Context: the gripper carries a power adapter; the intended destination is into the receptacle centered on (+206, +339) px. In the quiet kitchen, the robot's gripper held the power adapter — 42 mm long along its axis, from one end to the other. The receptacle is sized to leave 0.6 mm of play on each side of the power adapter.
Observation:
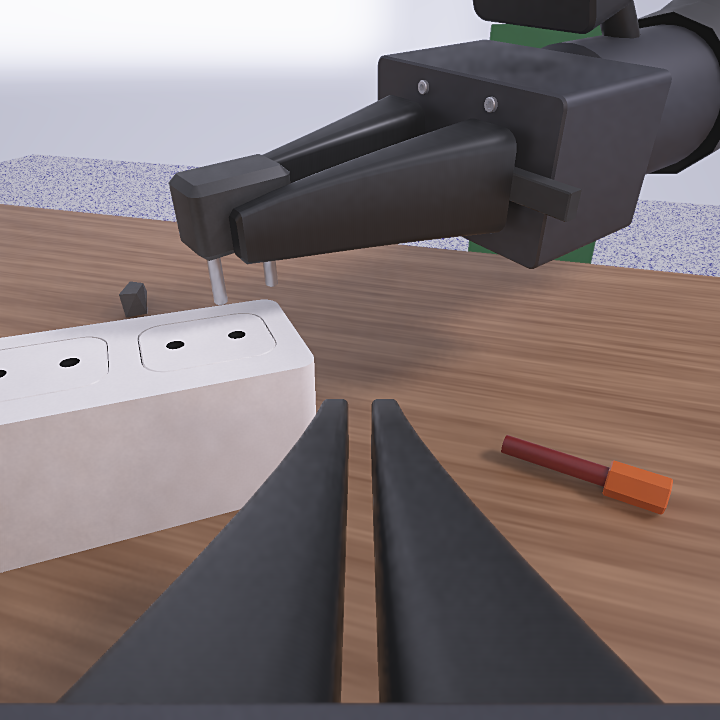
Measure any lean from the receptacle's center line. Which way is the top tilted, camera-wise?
Toward the camera.
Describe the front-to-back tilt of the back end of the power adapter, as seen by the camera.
Leaning toward the camera
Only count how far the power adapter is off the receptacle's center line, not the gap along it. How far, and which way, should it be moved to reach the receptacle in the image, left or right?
14 mm left
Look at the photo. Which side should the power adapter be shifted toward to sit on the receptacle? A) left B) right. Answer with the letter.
A
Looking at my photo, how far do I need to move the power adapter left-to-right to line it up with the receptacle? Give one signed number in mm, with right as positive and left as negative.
-14 mm
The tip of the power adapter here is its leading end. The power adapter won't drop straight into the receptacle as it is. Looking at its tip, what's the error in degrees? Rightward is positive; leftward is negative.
+3°
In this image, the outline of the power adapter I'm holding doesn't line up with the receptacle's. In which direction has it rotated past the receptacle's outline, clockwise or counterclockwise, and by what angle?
Counterclockwise, 15°.
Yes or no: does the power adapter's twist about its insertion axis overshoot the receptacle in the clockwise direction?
No
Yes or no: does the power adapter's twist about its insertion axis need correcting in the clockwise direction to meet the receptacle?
Yes
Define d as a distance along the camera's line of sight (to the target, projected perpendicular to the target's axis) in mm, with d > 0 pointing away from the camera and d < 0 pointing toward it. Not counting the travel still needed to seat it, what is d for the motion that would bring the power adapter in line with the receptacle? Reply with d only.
-16
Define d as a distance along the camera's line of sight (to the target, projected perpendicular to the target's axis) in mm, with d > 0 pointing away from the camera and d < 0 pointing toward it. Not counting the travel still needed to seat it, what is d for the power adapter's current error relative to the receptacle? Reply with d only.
16
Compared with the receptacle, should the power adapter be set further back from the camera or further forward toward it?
Further forward
